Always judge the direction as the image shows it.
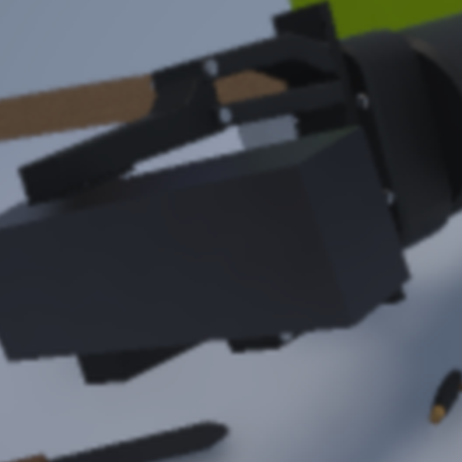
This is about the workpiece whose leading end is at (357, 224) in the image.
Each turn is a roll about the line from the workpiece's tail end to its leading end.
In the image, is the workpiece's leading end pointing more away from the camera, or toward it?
Toward

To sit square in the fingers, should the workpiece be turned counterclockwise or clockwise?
Clockwise

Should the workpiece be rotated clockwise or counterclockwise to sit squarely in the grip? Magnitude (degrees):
Clockwise, 6.1 degrees
